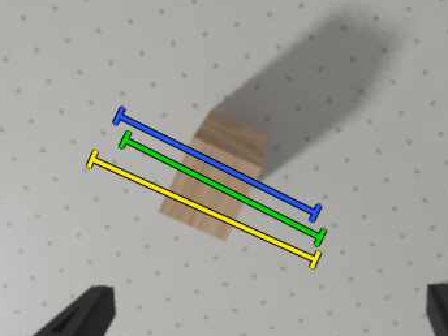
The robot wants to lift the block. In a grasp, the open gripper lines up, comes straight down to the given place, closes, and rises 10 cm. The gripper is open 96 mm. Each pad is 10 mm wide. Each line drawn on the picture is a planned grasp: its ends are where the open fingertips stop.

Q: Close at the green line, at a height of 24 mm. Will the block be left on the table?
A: No
